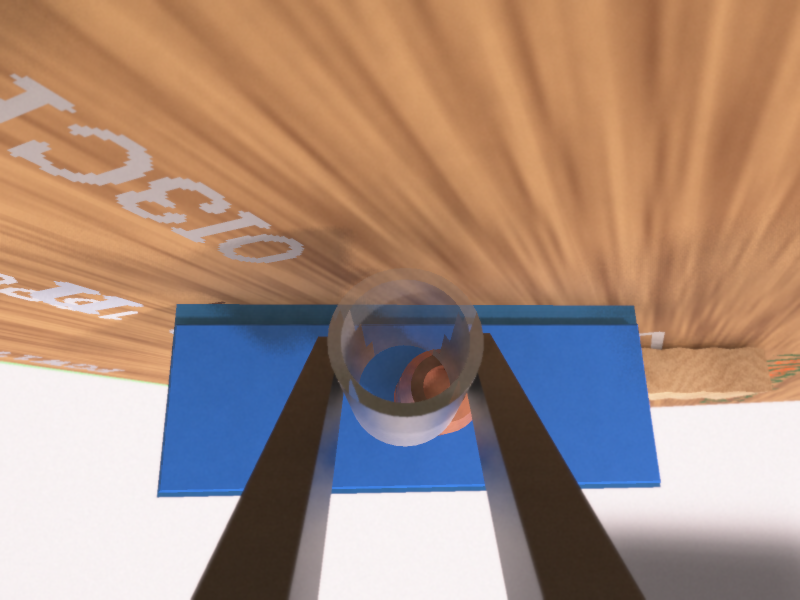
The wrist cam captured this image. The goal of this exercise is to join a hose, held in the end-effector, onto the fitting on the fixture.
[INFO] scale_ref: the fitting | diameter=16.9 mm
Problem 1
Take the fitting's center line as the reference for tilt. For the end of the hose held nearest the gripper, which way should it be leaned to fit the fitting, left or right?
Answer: right

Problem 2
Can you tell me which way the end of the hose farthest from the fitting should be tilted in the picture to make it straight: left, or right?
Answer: Right

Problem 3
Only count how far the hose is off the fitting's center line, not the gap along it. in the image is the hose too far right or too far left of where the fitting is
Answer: too far left

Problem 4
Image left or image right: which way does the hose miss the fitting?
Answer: Image left

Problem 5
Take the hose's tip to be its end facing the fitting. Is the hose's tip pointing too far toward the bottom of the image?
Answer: Yes

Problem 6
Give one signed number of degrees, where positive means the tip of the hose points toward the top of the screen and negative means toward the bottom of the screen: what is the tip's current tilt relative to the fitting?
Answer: -6

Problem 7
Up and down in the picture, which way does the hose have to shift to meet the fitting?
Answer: Up

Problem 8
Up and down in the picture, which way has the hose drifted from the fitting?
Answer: Down

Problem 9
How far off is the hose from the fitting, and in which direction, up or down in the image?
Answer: 1 mm down
